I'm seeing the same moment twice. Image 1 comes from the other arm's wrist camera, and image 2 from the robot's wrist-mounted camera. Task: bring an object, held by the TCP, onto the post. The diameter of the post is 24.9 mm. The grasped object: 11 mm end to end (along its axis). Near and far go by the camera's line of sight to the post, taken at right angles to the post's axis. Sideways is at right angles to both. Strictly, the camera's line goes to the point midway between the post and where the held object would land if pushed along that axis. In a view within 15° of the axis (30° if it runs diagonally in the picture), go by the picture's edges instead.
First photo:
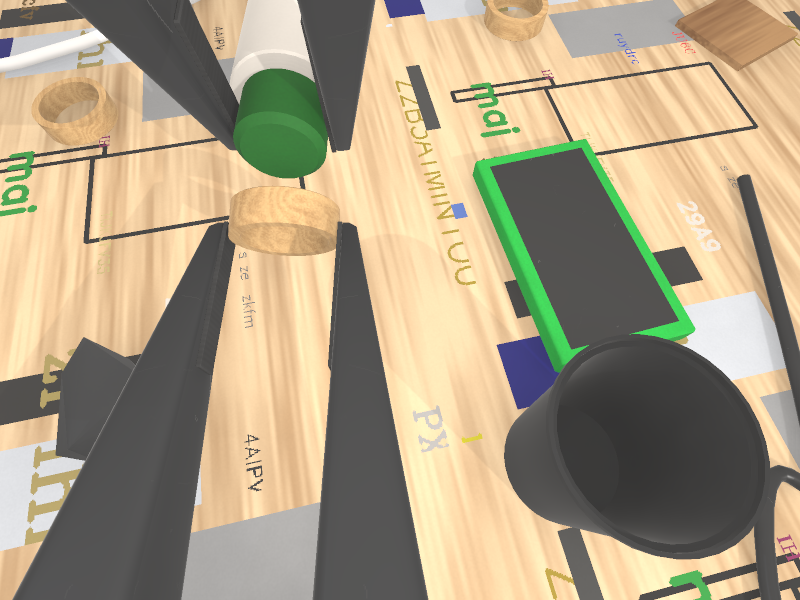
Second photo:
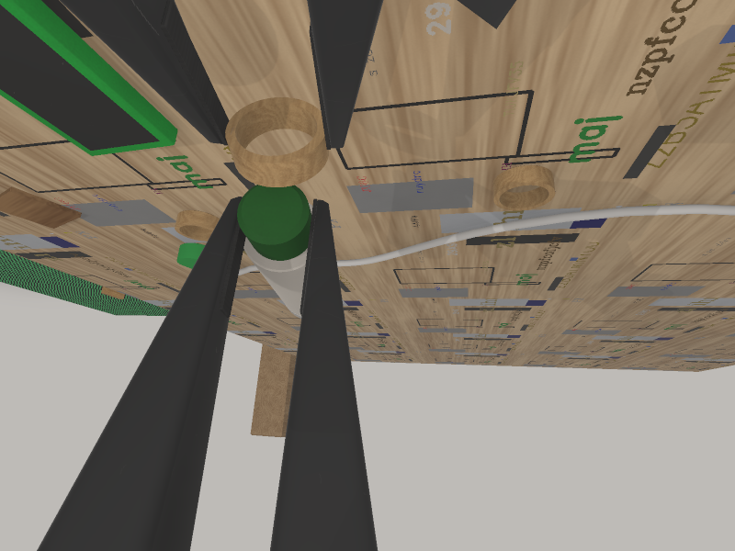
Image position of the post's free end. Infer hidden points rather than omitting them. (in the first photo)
[280, 153]
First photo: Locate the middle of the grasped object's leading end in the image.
[286, 208]
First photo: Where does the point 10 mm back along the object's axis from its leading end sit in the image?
[285, 239]
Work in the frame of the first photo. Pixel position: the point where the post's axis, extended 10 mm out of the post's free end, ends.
[275, 182]
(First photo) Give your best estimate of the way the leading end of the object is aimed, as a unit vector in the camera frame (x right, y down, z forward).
[-0.01, -0.98, 0.18]
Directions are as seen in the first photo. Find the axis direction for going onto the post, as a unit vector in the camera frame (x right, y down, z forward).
[0.00, -0.91, 0.42]
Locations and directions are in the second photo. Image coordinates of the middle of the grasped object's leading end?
[282, 153]
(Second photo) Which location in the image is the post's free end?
[272, 208]
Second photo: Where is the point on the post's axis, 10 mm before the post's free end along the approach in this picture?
[265, 194]
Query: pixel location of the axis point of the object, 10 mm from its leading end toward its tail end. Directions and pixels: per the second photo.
[276, 129]
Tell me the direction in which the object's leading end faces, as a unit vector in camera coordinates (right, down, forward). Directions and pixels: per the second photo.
[-0.01, 0.53, 0.84]
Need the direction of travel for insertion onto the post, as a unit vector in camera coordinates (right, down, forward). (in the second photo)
[0.00, 0.31, 0.95]
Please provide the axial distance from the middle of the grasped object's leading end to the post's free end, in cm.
0.41 cm
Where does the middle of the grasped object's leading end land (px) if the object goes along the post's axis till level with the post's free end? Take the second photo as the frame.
[284, 160]
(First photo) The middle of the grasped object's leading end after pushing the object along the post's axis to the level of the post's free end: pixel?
[288, 197]
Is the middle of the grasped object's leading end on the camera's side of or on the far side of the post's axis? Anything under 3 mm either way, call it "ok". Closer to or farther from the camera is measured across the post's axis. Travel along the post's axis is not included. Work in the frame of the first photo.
Far side
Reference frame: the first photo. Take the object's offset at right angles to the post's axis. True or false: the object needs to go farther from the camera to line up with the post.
False
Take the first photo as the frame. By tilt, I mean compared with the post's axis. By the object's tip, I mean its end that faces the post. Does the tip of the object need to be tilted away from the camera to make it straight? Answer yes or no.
yes
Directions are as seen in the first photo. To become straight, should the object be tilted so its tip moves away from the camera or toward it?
It should be tilted so its tip moves away from the camera.
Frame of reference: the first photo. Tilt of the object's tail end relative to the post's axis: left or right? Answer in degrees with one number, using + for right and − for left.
4.8
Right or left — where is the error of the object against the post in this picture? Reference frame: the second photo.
Right
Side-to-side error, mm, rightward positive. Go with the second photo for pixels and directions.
10.0 mm
